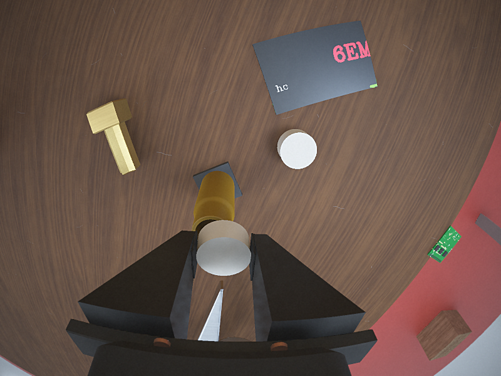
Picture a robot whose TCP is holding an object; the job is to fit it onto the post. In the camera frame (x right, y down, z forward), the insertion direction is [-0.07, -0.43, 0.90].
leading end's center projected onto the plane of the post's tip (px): (223, 233)
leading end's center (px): (223, 240)
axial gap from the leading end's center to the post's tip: 5.9 mm
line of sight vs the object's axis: 41°

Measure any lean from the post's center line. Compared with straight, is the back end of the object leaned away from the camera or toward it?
Away from the camera

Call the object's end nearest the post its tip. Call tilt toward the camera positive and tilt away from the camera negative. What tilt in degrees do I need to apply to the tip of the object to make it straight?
-5°
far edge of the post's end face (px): (210, 248)
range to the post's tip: 13.8 cm

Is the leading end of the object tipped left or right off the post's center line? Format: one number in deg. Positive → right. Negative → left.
-3
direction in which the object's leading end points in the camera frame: [-0.10, -0.50, 0.86]
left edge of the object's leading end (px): (198, 238)

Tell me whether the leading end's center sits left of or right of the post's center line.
right

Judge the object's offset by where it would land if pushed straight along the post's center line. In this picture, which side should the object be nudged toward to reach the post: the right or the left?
It should be nudged toward the left.
